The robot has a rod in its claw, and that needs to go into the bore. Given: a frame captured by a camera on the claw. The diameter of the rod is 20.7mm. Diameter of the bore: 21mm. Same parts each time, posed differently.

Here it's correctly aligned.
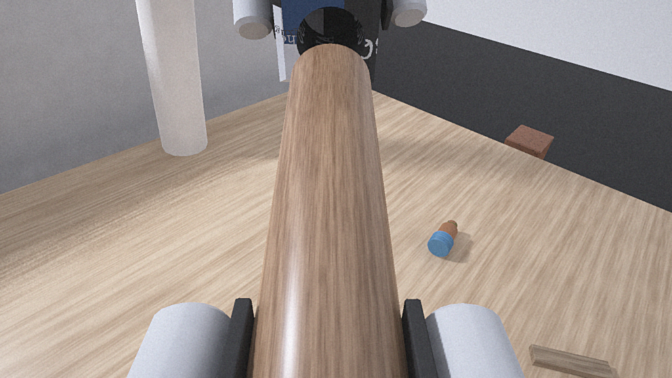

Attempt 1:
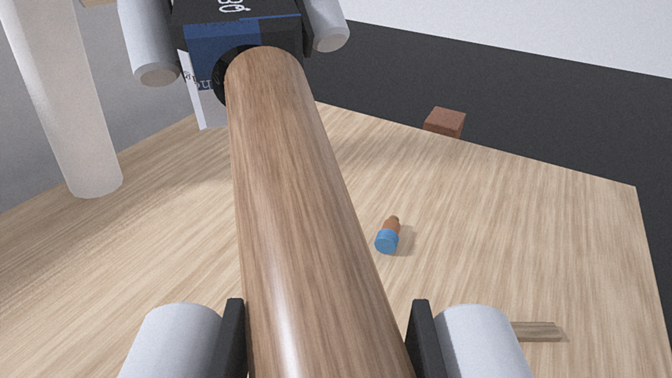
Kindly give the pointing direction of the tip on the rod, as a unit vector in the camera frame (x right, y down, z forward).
[-0.24, -0.69, 0.68]
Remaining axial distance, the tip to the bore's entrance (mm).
5 mm

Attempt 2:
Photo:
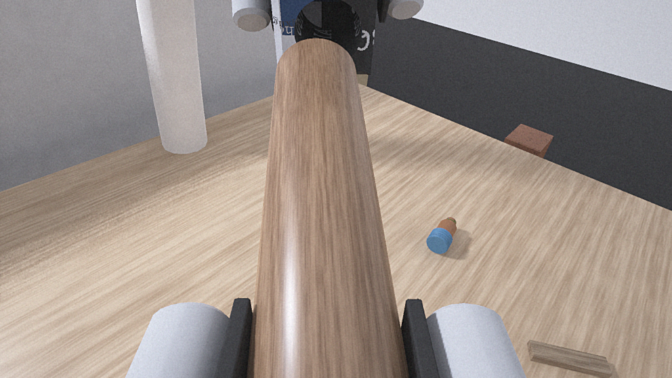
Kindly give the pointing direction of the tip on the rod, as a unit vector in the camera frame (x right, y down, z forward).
[-0.06, -0.73, 0.69]
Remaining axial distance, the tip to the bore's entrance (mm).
27 mm

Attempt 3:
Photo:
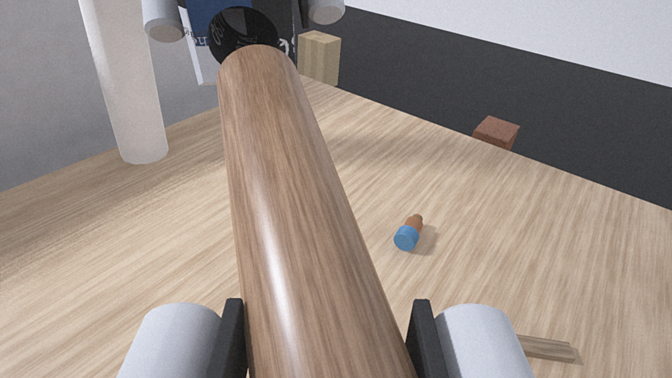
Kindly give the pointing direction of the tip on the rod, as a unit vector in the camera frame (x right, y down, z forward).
[-0.26, -0.70, 0.67]
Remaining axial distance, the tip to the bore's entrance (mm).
23 mm

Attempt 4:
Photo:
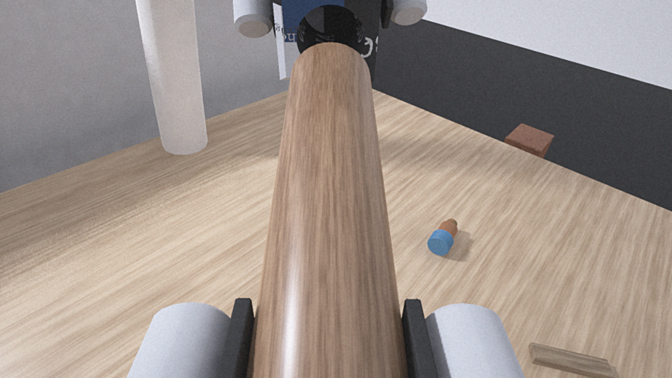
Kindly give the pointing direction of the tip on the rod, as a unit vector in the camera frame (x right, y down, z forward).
[0.00, -0.72, 0.70]
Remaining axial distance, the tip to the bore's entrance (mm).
24 mm

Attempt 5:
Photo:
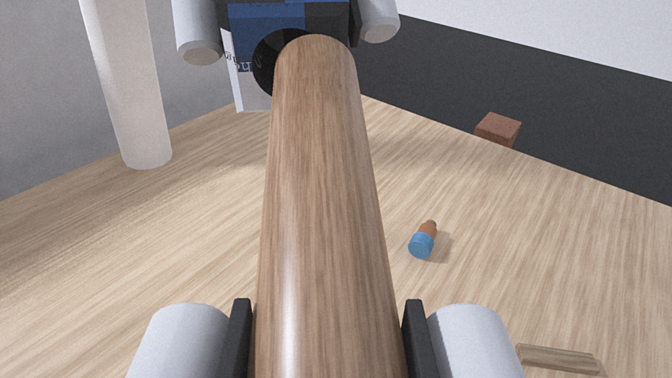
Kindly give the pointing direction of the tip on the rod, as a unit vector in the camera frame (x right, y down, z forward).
[-0.06, -0.74, 0.67]
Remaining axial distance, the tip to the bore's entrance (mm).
3 mm

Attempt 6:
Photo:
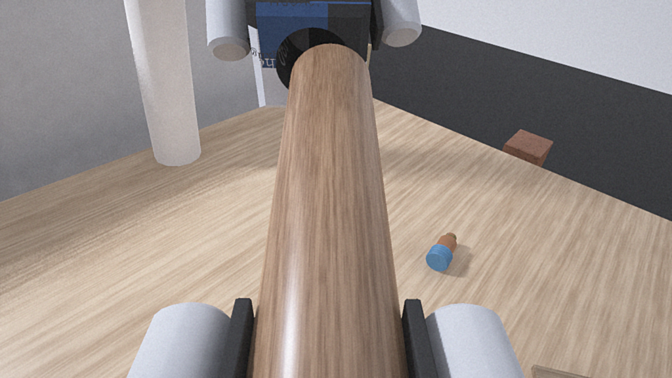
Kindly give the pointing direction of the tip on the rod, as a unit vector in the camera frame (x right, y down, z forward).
[-0.01, -0.71, 0.70]
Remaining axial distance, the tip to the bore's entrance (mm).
7 mm

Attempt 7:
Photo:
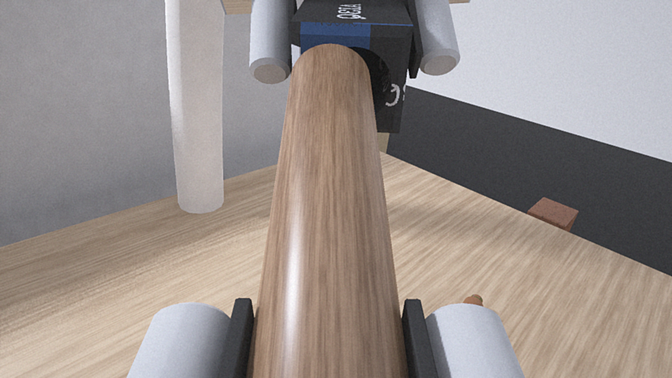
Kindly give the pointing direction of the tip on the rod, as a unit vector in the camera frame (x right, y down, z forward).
[-0.01, -0.71, 0.70]
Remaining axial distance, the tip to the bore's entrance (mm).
4 mm
